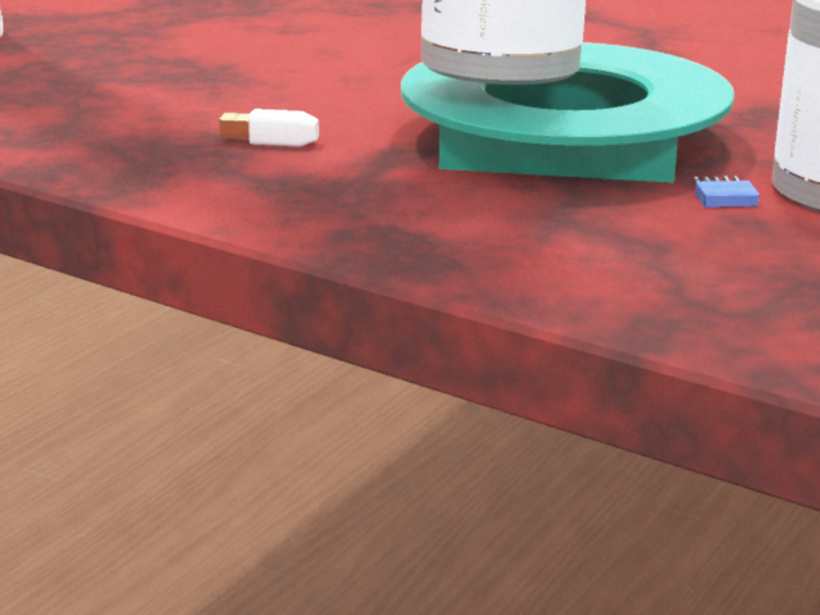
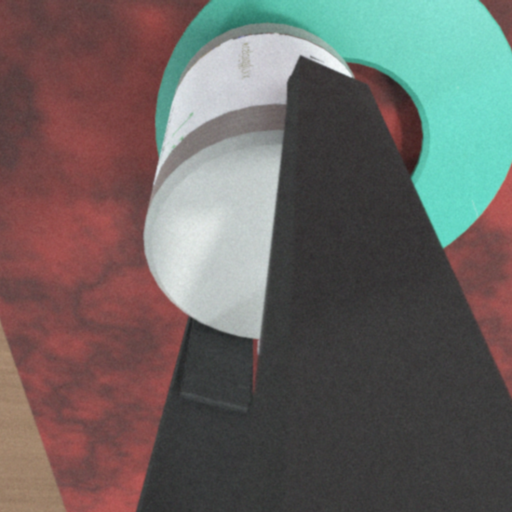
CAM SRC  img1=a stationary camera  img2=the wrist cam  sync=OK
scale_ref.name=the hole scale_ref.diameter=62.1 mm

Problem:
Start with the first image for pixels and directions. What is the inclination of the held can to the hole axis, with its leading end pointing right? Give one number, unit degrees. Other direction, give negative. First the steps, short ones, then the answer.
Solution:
Leading end at (500, 67)
20 mm back along its center line: (503, 12)
If it were straight, that would be at (501, 13)
The difference has a component of 1.5 px right
At about 2.76 px/mm, that's 1.5 / 2.76 = 0.5 mm
Its tail end leans asin(0.5 / 20) = 1° that way, so its leading end points left
Final answer: -1

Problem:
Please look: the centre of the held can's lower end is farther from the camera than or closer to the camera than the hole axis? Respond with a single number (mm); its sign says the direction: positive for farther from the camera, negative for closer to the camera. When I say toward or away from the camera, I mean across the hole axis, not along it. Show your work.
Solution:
The first image: leading end at (500, 67), hole at (566, 84)
The second image: leading end at (268, 117), hole at (334, 151)
Let g be the gap along the axis, d the offset away from the first image's camera, and s the offset to the right in the first image
s ≈ -25.0 mm
In the first image it looks 5.5 mm out along the axis: 0.96 g + 0.28 d + 0.01 s = 5.5
In the second image it looks -19.5 mm across the axis (right is positive): 0.97 d + 0.24 s = -19.5
Solving: g = 10.0 mm, d = -13.9 mm
Final answer: -13.9

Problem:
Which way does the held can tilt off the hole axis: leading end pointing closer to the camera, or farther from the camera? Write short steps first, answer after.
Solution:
If it were straight, the held can would be seen about 74° from end-on
It's seen about 78° from end-on
Its tail end leans 78 - 74 = 4° farther from the camera, so its leading end points closer to the camera
Final answer: Closer

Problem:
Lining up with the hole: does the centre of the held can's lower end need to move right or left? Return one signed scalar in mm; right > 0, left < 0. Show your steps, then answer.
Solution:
Leading end at (500, 67), hole at (566, 84)
Gap along the axis ≈ 9.9 mm
Pushed straight in, it lands at (499, 93)
Its miss has a component of 66.7 px left
Scale that way ≈ 2.67 px/mm
Offset = 66.7 / 2.67 = 25.0 mm
Final answer: 25.0
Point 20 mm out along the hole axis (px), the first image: (569, 32)
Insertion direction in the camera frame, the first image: [0.00, 0.90, 0.43]
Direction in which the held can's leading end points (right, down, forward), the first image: [-0.03, 0.92, 0.38]
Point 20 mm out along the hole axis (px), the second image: (338, 181)
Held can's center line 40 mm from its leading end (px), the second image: (273, 185)
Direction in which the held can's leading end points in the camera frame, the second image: [-0.07, -0.64, 0.77]
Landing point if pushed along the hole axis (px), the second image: (268, 104)

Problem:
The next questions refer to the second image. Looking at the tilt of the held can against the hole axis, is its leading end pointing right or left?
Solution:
Left
